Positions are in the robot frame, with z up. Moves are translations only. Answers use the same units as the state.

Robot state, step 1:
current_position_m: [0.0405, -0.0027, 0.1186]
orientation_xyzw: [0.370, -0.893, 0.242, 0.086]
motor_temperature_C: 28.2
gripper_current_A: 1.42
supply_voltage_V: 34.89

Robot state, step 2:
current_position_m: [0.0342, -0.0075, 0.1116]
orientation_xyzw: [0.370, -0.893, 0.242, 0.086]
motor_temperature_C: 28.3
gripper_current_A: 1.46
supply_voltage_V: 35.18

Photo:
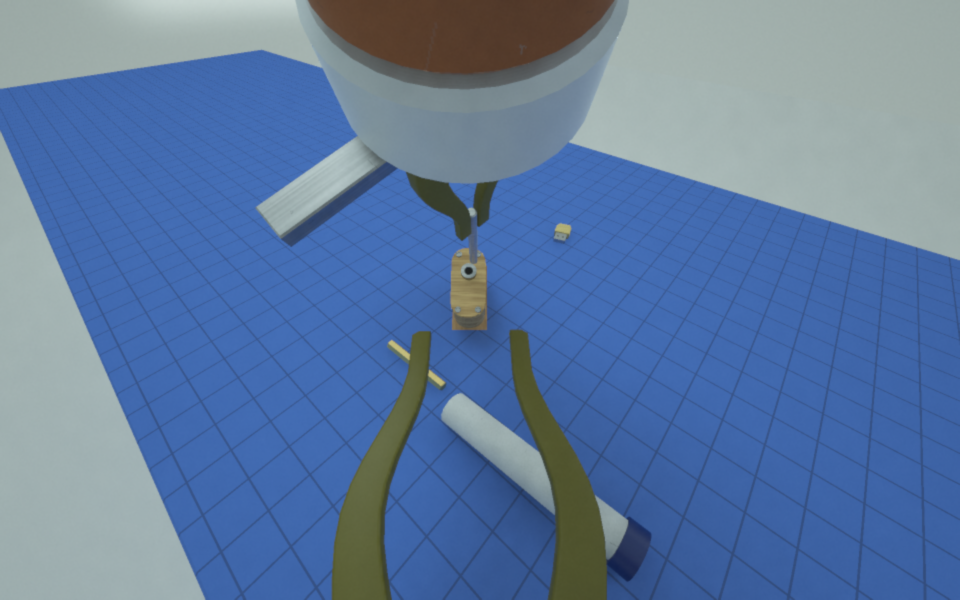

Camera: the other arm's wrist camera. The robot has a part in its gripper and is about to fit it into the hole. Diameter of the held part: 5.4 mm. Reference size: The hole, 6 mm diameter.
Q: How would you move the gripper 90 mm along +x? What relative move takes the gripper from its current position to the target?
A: [0.0900, 0.0000, 0.0000]
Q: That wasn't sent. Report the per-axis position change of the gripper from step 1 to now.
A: [-0.0063, -0.0048, -0.0070]
